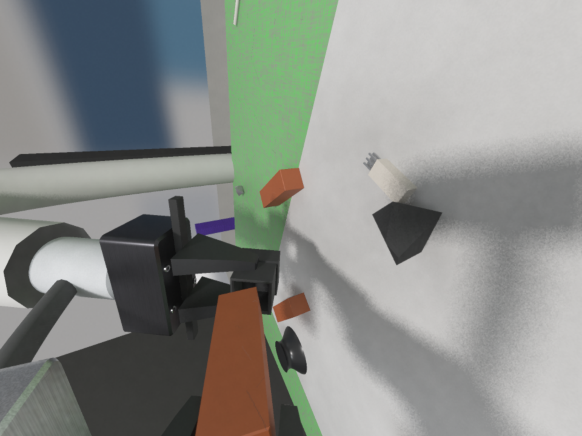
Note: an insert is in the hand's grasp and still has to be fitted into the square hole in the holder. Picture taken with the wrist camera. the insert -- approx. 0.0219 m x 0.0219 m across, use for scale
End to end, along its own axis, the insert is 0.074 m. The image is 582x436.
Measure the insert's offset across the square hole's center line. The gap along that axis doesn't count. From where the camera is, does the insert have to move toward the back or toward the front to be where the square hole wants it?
back
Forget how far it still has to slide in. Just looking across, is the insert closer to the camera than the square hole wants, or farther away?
closer
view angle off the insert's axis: 37°
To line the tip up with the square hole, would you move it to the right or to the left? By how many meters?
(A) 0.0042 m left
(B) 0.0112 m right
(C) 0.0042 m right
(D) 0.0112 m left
C
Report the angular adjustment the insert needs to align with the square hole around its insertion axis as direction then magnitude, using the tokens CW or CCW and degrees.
CW 11
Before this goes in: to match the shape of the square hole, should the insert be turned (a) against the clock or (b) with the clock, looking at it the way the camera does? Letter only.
b
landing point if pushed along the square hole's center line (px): (246, 292)
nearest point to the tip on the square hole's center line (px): (246, 311)
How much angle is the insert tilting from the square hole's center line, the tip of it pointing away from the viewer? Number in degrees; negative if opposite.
9
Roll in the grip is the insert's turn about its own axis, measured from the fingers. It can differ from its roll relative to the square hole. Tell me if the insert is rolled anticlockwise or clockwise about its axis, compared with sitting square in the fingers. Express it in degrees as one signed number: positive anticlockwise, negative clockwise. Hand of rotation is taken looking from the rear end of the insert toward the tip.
11
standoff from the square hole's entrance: 0.0126 m
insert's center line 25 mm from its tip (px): (241, 337)
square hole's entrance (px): (251, 297)
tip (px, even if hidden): (241, 305)
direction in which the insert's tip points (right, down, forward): [-0.20, -0.28, 0.94]
